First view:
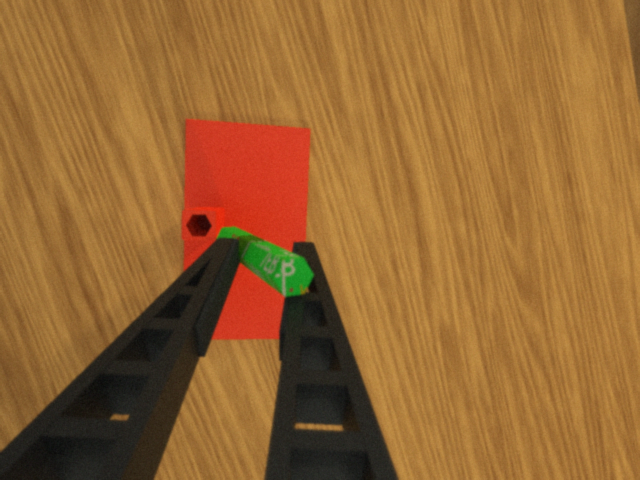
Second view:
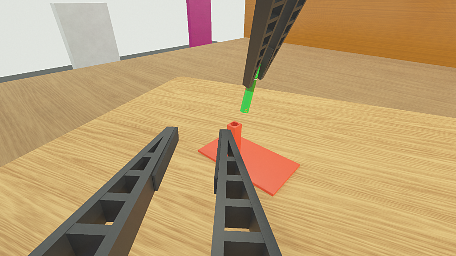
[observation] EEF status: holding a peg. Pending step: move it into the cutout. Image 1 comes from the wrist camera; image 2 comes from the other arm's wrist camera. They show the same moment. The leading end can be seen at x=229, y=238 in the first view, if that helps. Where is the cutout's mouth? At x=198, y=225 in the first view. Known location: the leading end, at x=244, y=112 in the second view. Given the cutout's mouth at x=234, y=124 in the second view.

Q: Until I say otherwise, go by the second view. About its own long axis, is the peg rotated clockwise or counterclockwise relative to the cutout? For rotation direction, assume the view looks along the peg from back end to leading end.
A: Counterclockwise
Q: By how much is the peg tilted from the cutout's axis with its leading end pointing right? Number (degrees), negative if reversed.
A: -11
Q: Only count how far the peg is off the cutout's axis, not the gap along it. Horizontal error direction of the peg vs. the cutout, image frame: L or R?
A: R
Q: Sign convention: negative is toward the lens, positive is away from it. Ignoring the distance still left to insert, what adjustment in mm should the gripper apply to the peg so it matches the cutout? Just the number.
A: -7.4
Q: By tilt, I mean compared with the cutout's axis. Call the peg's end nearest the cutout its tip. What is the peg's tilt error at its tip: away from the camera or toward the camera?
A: The tip is off by 11° toward the camera.
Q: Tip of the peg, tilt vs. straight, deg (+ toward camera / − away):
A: 11°
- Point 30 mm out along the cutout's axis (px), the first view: x=186, y=232
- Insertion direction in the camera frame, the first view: [-0.17, -0.10, 0.98]
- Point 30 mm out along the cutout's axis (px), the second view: x=235, y=98
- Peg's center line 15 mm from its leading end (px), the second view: x=247, y=98
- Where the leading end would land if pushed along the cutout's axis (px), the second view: x=243, y=121
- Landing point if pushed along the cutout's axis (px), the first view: x=230, y=235
